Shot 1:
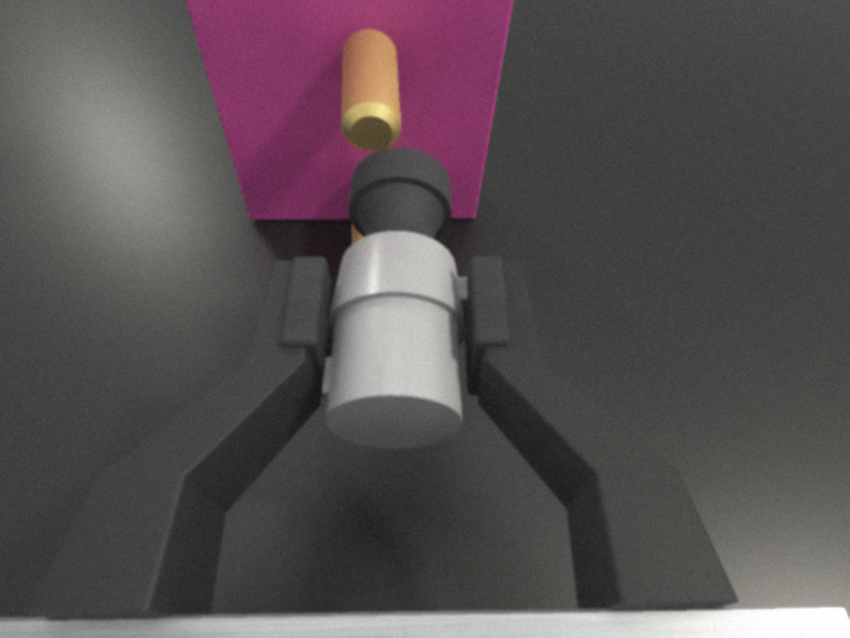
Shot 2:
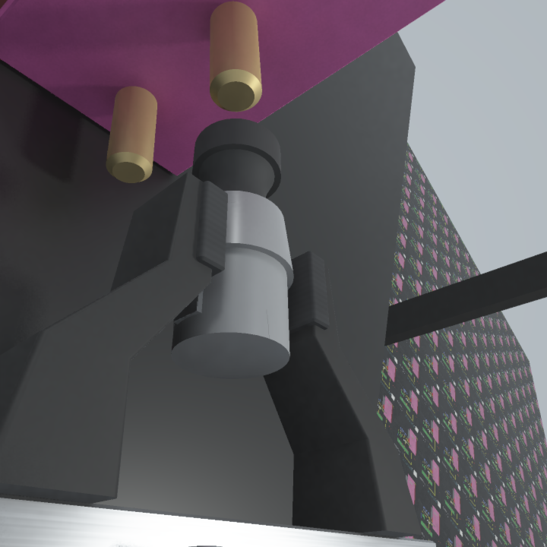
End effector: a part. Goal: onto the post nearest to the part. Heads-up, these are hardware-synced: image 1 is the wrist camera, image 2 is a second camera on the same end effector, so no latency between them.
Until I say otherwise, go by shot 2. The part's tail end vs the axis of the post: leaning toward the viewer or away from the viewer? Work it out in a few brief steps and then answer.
If it were straight, the part would be seen about 46° from end-on
It's seen about 44° from end-on
Its tail end leans 46 - 44 = 2° toward the viewer, so its leading end points away from the viewer
Answer: Toward

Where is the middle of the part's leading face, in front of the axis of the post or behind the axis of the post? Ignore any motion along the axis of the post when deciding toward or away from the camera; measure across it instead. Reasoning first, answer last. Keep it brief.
Shot 2: leading end at [237, 151], post at [236, 96]
Shot 1: leading end at [401, 185], post at [371, 133]
Let g be the gap along the axis, d the offset away from shot 2's camera, and s the offset to the right in shot 2
s ≈ 0.0 mm
In shot 2 it looks 13.4 mm out along the axis: 0.65 g + 0.76 d = 13.4
In shot 1 it looks 6.4 mm across the axis (right is positive): 0.77 d + 0.64 s = 6.4
Solving: g = 10.9 mm, d = 8.3 mm
Answer: Behind

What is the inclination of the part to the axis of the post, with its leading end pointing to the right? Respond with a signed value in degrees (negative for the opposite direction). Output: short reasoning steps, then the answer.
Leading end at [237, 151]
50 mm back along its center line: [231, 325]
If it were straight, that would be at [243, 329]
The difference has a component of 11.3 px to the left
At about 4.85 px/mm, that's 11.3 / 4.85 = 2.3 mm
Its tail end leans asin(2.3 / 50) = 3° that way, so its leading end points to the right
Answer: 3
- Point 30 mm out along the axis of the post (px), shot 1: [373, 234]
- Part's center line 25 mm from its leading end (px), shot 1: [398, 274]
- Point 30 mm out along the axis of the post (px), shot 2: [239, 188]
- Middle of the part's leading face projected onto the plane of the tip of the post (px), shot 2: [236, 121]
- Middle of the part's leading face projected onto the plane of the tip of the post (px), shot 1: [399, 152]

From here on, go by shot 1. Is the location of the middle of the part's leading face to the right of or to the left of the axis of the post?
Right

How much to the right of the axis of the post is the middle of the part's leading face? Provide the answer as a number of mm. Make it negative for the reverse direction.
6.2

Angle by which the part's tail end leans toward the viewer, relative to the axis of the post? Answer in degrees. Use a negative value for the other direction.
0
